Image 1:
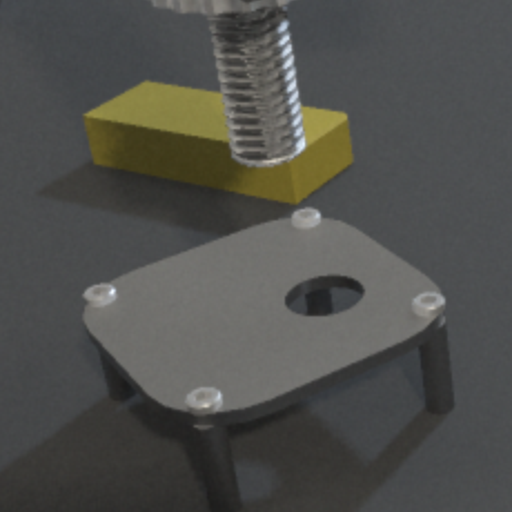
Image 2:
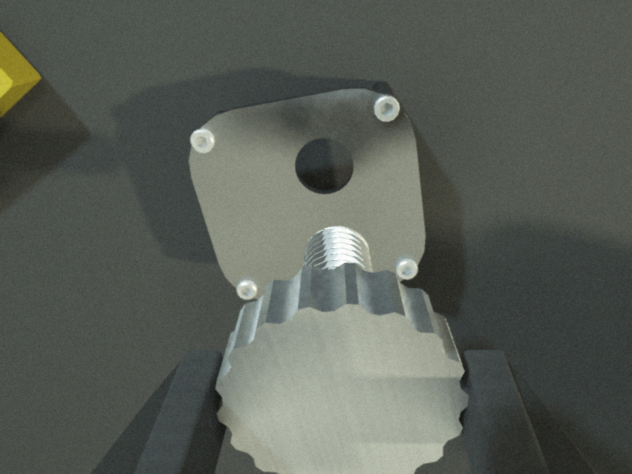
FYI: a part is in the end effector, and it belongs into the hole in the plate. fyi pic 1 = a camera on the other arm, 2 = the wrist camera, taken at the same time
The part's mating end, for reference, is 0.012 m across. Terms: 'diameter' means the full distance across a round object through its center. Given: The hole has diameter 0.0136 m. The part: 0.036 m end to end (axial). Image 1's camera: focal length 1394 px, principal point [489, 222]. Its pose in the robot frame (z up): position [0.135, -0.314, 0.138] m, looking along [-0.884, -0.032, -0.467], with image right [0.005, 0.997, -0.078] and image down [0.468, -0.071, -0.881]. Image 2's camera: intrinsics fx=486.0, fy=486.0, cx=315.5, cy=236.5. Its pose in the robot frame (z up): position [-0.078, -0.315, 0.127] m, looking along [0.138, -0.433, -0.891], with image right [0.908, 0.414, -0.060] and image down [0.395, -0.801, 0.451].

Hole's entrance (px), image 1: [324, 295]
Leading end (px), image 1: [269, 150]
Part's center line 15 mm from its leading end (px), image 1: [254, 61]
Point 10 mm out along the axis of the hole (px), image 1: [316, 243]
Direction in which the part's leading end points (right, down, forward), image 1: [0.06, 0.87, 0.50]
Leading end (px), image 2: [336, 253]
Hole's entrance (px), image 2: [324, 166]
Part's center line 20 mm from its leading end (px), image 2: [338, 321]
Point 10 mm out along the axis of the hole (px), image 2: [322, 182]
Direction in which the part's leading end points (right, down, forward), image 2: [0.03, -0.45, 0.89]
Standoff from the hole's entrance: 30.2 mm
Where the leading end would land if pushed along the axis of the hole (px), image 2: [339, 192]
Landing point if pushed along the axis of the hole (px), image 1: [296, 315]
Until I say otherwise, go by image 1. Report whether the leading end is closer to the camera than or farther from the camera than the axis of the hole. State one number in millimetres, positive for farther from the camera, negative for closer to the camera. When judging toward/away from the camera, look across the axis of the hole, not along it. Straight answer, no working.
-5.1
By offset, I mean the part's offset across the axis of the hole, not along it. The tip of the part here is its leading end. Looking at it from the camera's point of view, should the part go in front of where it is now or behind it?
behind
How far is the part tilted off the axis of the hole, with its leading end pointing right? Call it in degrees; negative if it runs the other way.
0
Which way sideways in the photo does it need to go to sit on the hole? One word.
right
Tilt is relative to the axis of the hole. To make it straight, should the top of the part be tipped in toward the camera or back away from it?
It should be tipped 2 degrees back away from the camera.
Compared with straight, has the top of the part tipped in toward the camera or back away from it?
It has tipped 2 degrees in toward the camera.
